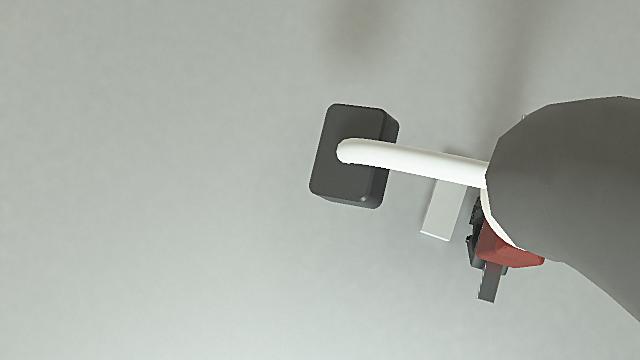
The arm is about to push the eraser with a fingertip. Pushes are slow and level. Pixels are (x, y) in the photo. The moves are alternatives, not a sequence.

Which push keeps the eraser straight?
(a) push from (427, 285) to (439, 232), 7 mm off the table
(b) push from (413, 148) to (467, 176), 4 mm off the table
(a)

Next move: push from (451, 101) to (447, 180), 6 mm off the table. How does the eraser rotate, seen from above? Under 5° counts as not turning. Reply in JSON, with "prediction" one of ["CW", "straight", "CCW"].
{"prediction": "straight"}

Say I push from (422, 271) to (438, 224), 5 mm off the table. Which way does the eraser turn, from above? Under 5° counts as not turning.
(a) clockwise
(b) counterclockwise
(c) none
c

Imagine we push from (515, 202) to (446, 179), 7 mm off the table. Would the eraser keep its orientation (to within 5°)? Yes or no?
No

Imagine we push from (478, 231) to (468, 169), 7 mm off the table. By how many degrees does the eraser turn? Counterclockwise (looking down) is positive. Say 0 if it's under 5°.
17

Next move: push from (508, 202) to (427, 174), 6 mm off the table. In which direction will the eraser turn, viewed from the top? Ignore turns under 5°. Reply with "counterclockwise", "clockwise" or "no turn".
counterclockwise

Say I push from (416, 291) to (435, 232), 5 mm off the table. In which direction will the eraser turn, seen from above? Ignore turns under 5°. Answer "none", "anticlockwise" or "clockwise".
none

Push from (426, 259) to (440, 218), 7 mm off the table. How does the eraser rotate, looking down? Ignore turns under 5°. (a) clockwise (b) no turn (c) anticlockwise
b

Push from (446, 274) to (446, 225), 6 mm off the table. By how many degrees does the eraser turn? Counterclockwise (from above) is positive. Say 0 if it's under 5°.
0

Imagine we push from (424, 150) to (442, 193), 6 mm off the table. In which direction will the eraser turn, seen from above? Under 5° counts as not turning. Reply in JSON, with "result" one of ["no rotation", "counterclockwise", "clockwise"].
{"result": "clockwise"}

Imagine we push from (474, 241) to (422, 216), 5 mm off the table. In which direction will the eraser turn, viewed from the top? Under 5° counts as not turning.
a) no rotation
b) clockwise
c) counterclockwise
b

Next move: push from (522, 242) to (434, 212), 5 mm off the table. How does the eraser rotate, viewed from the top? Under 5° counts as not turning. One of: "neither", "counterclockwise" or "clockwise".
clockwise
